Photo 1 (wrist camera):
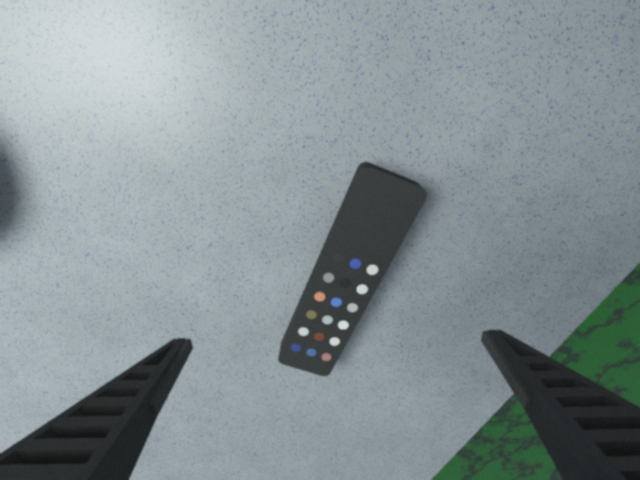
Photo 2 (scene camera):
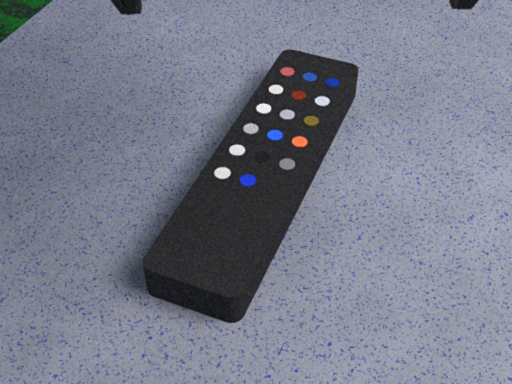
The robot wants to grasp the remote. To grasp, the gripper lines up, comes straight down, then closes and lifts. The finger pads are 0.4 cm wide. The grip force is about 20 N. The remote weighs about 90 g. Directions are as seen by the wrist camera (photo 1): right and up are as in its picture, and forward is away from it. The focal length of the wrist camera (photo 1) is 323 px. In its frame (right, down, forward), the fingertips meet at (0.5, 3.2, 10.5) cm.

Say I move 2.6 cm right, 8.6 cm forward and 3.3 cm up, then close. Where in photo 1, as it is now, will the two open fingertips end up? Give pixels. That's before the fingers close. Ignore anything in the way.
(293, 241) and (452, 235)

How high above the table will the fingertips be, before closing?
2.4 cm

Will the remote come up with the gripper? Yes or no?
No

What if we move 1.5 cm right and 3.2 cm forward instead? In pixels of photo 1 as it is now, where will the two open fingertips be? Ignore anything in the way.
(256, 319) and (479, 312)

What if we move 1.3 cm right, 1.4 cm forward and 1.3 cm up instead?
(241, 295) and (497, 287)

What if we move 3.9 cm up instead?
(192, 224) and (481, 212)
